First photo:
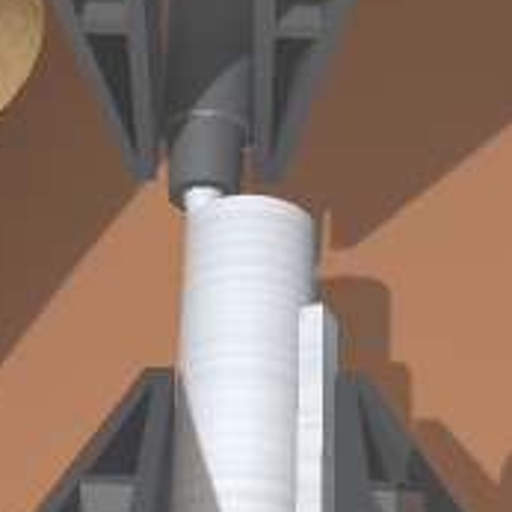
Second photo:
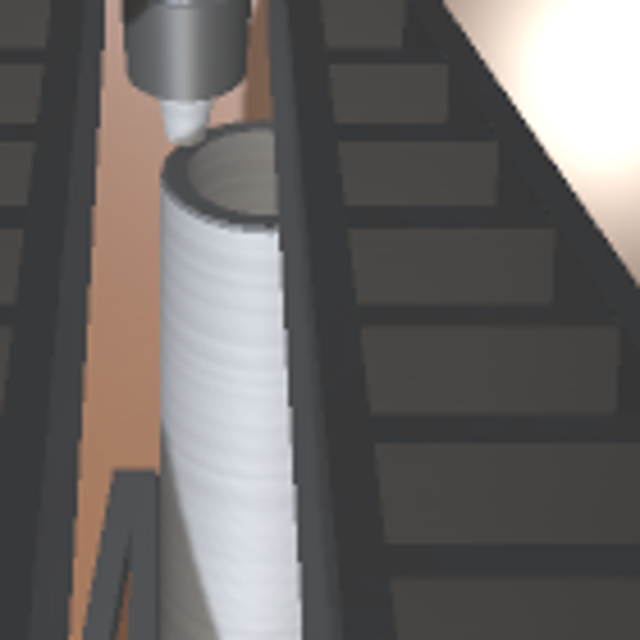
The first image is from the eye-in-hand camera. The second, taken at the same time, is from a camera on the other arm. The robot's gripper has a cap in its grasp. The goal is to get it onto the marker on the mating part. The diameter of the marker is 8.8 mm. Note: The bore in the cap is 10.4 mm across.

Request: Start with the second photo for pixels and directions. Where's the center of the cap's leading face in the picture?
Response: x=266, y=171
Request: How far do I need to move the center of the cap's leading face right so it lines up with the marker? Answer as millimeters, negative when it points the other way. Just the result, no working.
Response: -5.3
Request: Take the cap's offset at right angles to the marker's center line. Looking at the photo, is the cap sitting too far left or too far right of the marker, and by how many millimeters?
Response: Too far right, 5.3 mm
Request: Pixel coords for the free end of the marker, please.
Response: x=186, y=134
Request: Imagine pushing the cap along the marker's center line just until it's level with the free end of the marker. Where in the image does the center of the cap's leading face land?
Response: x=266, y=163
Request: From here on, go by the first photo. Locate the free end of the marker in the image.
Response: x=202, y=237
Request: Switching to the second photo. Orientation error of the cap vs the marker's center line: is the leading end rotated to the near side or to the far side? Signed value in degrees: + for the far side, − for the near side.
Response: +2
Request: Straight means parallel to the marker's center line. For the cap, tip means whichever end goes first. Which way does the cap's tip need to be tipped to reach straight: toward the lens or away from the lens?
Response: Toward the lens, by 2°.
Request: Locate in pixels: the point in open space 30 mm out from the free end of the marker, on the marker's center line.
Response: x=186, y=501
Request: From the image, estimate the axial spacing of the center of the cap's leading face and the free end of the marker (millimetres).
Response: 0.6 mm
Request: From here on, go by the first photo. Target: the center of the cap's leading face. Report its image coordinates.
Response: x=250, y=227
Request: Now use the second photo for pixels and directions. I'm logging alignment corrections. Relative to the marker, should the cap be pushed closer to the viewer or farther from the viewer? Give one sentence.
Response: It should be pushed farther from the viewer.
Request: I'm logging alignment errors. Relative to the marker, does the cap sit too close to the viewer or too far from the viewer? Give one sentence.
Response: It sits too close to the viewer.
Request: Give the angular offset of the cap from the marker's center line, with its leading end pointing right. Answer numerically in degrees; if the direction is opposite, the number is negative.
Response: 0
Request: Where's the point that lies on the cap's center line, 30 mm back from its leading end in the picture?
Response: x=259, y=553
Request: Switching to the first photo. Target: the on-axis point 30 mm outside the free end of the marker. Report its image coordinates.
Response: x=191, y=501
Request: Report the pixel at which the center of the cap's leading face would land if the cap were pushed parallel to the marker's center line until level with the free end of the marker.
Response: x=251, y=222
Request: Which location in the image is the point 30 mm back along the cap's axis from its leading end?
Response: x=241, y=492
